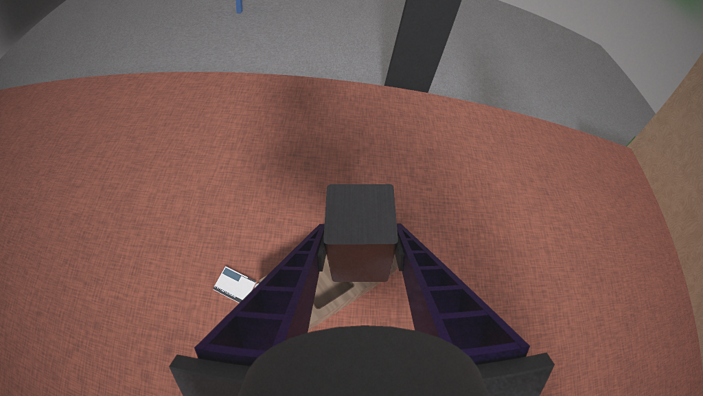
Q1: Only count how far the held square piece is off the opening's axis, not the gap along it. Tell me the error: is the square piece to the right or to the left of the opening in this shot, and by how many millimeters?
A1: To the right, 20.5 millimeters
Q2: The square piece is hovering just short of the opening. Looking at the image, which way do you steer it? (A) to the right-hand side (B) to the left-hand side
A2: B
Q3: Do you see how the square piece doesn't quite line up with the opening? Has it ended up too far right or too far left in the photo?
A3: It's ended up too far right.
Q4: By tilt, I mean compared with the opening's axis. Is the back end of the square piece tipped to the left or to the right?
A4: left
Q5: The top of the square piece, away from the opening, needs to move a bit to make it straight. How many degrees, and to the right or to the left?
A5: 9° to the right
